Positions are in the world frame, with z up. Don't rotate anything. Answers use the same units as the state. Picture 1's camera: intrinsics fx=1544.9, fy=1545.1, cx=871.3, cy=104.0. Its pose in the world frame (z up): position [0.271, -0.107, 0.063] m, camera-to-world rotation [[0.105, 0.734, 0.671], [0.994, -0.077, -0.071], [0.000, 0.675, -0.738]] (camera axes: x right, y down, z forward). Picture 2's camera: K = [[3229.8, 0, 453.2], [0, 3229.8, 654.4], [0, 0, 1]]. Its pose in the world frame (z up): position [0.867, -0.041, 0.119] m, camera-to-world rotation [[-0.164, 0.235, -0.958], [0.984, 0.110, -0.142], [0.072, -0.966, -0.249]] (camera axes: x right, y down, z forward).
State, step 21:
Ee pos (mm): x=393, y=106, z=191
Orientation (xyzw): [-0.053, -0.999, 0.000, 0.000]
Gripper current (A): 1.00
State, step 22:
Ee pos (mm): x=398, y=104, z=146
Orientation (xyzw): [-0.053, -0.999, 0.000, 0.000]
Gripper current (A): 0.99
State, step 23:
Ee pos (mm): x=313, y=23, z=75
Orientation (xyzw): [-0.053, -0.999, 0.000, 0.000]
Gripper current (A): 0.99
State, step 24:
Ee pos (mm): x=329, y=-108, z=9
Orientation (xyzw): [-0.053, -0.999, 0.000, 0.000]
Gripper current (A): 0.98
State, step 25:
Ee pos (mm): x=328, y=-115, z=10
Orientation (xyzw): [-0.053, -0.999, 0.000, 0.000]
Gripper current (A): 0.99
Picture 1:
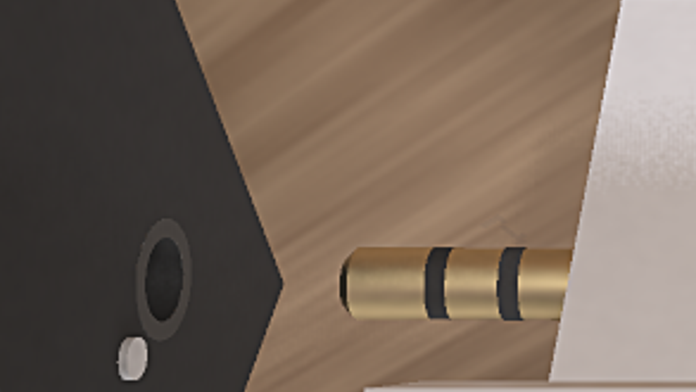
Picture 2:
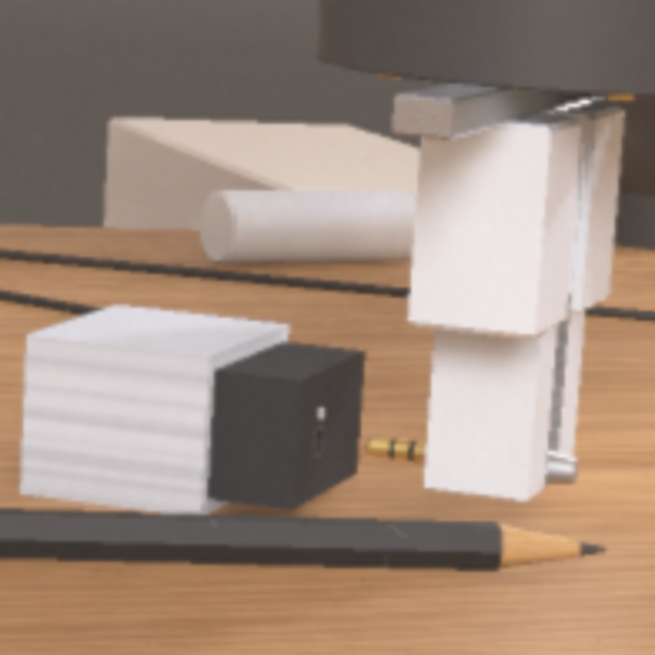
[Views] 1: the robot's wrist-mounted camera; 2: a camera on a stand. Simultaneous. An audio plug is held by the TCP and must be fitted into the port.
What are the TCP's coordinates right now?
x=328, y=-115, z=10
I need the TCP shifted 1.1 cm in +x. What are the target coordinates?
x=339, y=-115, z=10
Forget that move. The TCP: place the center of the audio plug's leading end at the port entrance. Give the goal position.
x=327, y=-124, z=10
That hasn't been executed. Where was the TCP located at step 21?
x=393, y=106, z=191
